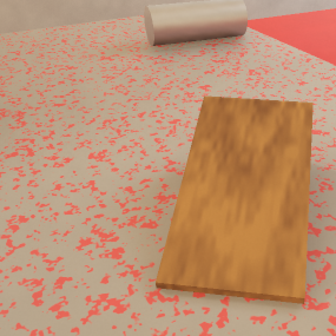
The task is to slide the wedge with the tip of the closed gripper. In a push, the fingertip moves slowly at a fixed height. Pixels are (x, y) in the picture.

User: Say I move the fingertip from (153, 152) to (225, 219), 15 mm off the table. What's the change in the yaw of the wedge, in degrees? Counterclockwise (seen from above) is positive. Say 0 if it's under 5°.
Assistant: 30
